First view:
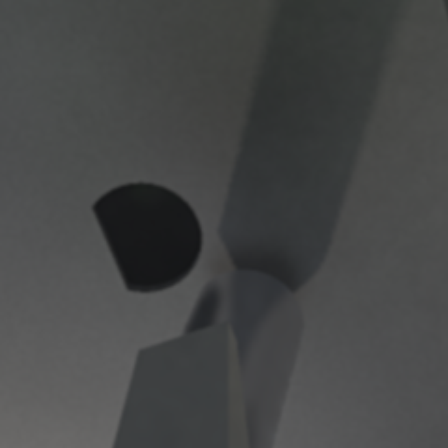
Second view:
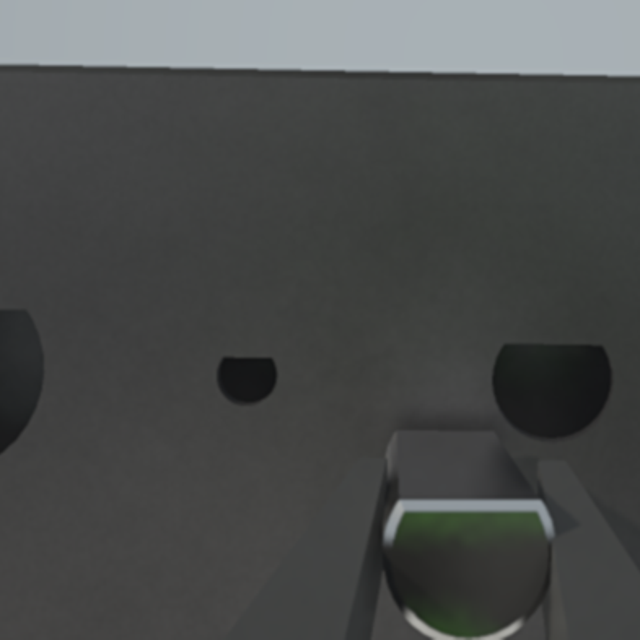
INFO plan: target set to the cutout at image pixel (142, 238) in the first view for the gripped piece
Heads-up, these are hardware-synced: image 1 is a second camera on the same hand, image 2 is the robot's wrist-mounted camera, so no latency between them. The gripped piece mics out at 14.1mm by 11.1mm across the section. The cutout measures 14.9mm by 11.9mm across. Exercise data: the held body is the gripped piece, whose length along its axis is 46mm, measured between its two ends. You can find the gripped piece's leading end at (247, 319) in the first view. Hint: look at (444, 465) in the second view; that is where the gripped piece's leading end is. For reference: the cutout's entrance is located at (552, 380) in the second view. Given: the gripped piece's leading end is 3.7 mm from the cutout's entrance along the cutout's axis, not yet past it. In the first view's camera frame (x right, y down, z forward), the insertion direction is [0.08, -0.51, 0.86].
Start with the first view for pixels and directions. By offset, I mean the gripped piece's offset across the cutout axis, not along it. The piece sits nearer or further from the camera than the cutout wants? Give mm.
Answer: Further, 7.7 mm.
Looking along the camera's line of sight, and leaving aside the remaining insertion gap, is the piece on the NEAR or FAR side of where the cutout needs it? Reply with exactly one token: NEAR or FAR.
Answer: FAR
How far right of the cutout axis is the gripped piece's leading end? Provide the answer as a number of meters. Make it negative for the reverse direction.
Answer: 0.0140
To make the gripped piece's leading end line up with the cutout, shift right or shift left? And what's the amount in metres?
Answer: left, 0.0140 m
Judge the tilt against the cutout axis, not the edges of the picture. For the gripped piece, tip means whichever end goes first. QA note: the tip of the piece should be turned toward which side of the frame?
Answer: Left
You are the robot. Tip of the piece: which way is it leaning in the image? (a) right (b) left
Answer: a
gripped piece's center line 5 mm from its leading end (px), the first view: (241, 337)
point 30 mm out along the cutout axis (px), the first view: (119, 357)
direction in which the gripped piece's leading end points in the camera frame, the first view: [0.22, -0.48, 0.85]
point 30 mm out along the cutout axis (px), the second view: (573, 446)
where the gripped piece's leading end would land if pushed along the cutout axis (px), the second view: (444, 456)
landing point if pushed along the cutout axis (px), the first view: (248, 306)
